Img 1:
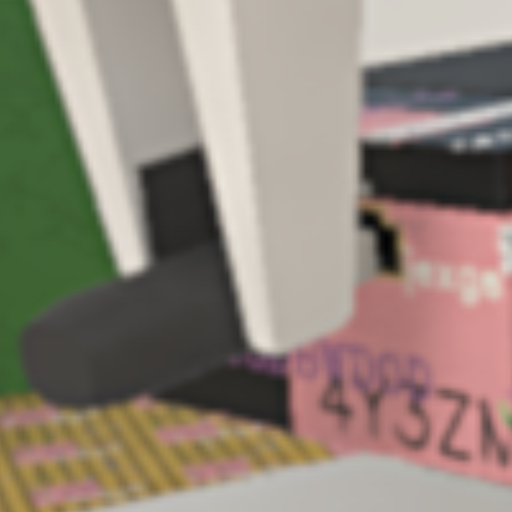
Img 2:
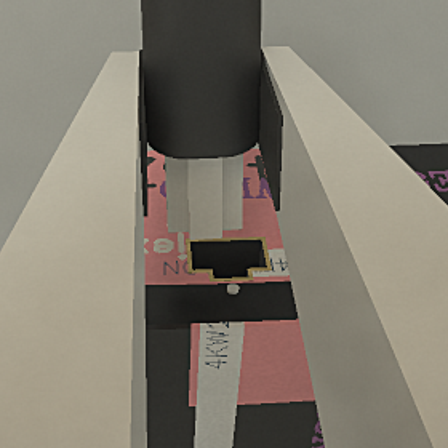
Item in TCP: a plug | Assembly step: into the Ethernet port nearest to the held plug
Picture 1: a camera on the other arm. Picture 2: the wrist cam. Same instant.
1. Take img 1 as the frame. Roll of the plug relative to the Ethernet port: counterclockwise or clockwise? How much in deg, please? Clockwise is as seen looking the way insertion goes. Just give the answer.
0.5° clockwise
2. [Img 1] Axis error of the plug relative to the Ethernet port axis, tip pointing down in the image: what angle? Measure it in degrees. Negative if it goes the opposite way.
-5.8
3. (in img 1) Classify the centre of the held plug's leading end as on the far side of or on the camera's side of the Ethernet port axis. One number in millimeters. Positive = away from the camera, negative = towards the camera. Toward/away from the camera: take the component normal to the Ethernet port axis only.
-4.9
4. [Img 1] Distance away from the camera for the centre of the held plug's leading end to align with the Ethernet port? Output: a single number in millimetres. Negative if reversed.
4.9
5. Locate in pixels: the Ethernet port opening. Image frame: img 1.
(371, 247)
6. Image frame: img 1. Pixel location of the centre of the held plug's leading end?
(346, 249)
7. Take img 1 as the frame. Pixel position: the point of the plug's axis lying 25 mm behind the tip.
(216, 302)
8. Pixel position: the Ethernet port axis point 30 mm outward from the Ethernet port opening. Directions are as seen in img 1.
(212, 288)
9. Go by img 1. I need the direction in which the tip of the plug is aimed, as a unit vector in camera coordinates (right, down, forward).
[0.63, -0.28, 0.72]
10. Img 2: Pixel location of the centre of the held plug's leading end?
(203, 220)
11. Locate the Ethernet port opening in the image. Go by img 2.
(227, 254)
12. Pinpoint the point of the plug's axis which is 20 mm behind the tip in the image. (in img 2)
(202, 108)
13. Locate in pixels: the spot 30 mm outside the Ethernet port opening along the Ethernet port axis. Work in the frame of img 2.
(237, 101)
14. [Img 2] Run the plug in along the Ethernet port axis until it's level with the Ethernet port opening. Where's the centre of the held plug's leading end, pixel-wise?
(201, 262)
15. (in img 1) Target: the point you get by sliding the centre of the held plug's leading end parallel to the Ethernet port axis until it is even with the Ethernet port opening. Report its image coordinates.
(392, 237)
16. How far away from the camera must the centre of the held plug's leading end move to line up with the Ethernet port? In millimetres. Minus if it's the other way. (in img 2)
2.4
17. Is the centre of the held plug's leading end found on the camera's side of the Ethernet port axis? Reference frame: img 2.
yes
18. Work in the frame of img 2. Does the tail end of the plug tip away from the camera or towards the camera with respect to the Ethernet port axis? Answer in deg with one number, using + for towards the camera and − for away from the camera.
-5.2
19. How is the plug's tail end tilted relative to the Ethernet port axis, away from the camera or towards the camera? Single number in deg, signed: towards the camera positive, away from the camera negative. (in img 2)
-5.2
